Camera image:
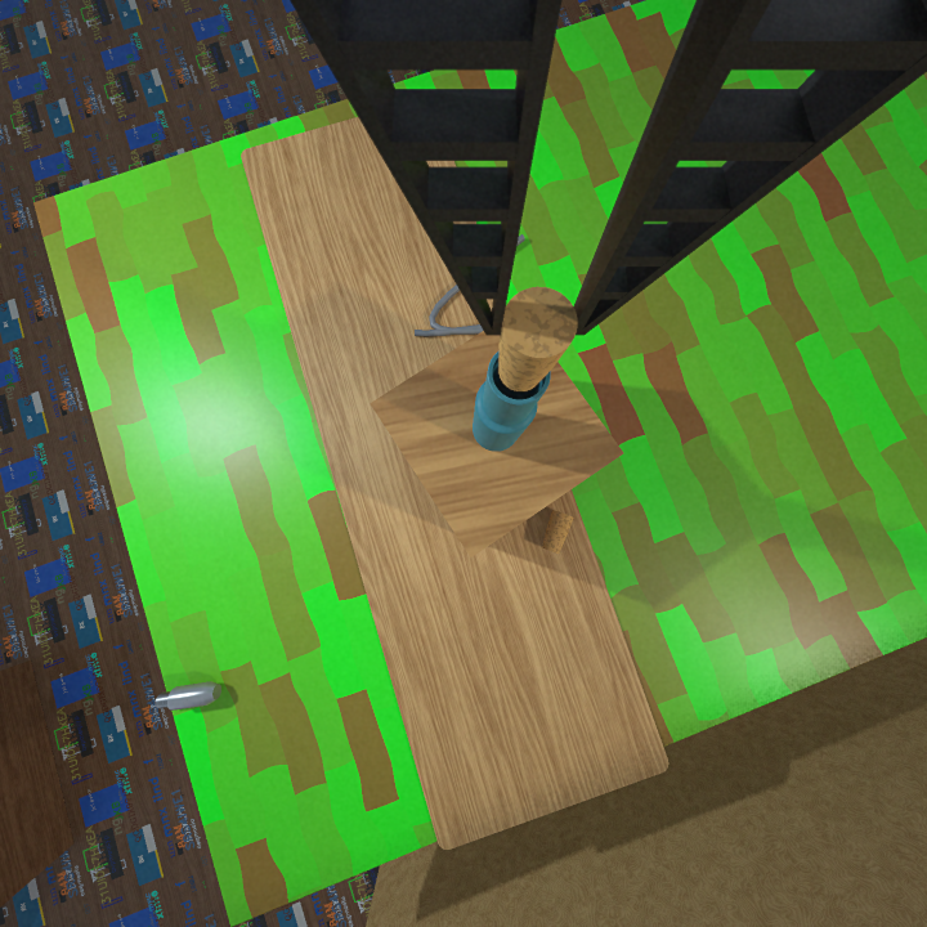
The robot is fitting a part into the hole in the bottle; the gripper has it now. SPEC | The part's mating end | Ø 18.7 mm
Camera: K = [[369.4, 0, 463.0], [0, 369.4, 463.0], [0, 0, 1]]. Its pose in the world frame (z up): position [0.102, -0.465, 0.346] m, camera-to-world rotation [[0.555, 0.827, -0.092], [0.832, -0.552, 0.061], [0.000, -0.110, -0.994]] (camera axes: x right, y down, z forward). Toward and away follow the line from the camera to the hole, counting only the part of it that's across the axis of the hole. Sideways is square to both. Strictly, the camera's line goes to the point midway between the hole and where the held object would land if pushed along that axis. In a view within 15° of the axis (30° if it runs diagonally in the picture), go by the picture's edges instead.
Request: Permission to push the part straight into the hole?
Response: Yes. It's lined up and straight, so push it straight in.
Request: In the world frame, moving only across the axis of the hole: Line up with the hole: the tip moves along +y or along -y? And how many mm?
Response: -y, 0.1 mm
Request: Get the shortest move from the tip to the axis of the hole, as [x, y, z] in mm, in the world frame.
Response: [0.1, -0.1, 0.0]
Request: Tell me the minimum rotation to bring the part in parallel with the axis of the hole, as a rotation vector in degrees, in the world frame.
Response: [0, 1, 0]
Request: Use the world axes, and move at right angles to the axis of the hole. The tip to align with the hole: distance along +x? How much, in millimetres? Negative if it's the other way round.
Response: 0.1
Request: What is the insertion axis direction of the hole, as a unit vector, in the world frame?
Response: [0.00, 0.00, -1.00]
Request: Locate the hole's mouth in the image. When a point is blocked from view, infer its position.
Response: [519, 373]
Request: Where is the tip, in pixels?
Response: [520, 370]
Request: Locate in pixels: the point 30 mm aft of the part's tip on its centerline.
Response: [536, 330]
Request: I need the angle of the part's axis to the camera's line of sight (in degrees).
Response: 22°
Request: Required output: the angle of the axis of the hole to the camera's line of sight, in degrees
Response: 22°
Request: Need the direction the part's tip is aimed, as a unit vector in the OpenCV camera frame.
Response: [0.01, 0.12, 0.99]
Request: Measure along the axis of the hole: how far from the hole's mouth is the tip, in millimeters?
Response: 2.7 mm
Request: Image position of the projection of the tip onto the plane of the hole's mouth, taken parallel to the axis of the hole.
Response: [519, 373]
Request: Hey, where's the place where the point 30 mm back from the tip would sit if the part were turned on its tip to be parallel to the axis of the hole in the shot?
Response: [537, 331]
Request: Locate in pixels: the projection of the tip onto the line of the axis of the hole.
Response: [520, 370]
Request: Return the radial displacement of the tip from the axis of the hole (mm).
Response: 0.1 mm
